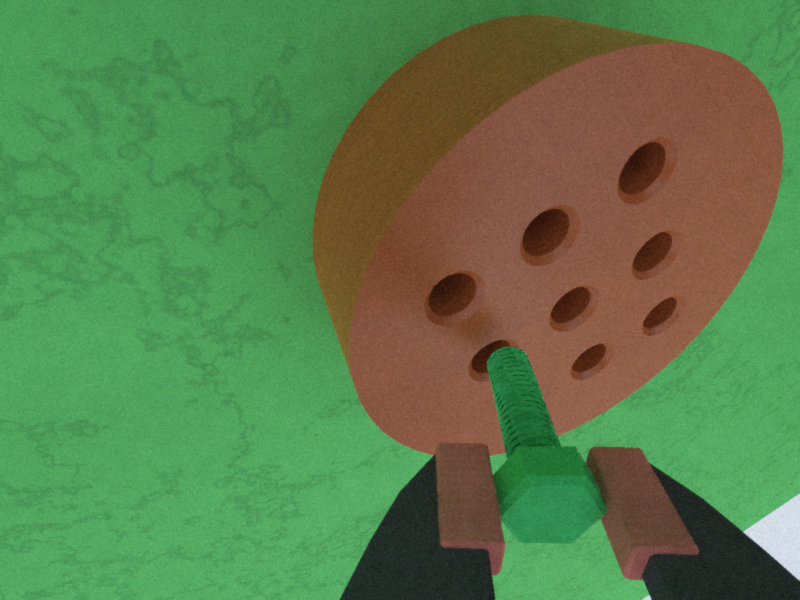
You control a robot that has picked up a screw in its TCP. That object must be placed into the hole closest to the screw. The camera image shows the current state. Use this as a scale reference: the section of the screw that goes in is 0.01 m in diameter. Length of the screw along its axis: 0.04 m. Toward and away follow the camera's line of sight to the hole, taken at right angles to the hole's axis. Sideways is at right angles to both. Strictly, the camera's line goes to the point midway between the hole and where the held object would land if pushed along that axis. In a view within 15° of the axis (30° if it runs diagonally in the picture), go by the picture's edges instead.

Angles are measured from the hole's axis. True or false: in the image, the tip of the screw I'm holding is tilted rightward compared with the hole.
True
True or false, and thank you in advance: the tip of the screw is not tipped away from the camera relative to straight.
False
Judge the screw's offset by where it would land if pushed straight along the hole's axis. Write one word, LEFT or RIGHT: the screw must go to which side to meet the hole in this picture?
LEFT
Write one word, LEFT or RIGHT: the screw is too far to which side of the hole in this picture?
RIGHT
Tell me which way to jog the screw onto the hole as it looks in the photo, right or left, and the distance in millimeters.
Left, 2 millimeters
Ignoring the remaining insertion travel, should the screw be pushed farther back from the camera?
Yes.
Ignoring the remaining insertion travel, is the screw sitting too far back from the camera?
No.
